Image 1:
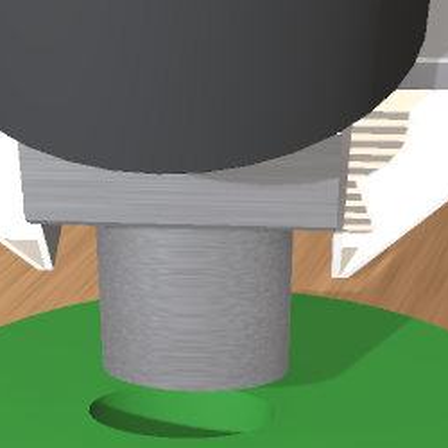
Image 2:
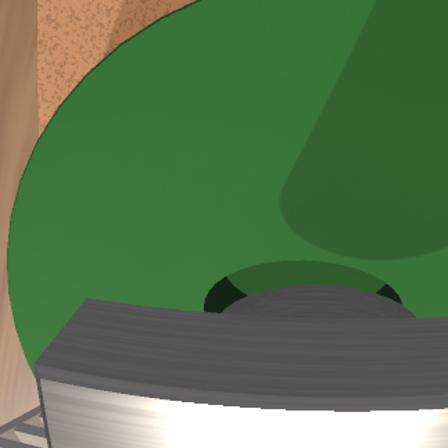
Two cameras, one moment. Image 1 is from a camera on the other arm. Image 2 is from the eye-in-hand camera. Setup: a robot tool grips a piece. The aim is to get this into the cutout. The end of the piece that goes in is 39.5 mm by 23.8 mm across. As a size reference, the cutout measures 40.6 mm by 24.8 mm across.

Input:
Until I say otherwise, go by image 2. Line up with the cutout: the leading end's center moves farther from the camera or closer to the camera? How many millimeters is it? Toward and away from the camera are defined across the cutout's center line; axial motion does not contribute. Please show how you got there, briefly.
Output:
Image 2: leading end at [317, 339], cutout at [303, 313]
Image 1: leading end at [195, 366], cutout at [181, 410]
Let g be the gap along the axis, d the offset away from image 2's camera, and s the offset to the right in image 2
s ≈ 3.1 mm
In image 2 it looks 4.8 mm out along the axis: 0.49 g + 0.87 d - 0.02 s = 4.8
In image 1 it looks 9.4 mm out along the axis: 0.89 g - 0.46 d - 0.06 s = 9.4
Solving: g = 10.6 mm, d = -0.4 mm
Answer: 0.4 mm farther
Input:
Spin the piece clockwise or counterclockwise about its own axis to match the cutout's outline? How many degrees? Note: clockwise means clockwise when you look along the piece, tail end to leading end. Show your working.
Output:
Across its leading end, its midline runs from [213, 333] to [422, 338]
Matched to the cutout, that would run from [213, 333] to [422, 338]
So it's rolled about 0°
Answer: 0°
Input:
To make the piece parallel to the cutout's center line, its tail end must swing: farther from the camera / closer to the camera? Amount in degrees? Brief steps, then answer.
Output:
If it were straight, the piece would be seen about 31° from end-on
It's seen about 31° from end-on
Its tail end leans 31 - 31 = 0°
Answer: 0°
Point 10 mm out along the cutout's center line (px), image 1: [180, 368]
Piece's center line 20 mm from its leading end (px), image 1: [194, 276]
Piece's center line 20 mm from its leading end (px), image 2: [315, 399]
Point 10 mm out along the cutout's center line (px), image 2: [301, 338]
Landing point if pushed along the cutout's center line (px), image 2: [318, 312]
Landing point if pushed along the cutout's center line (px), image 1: [195, 410]
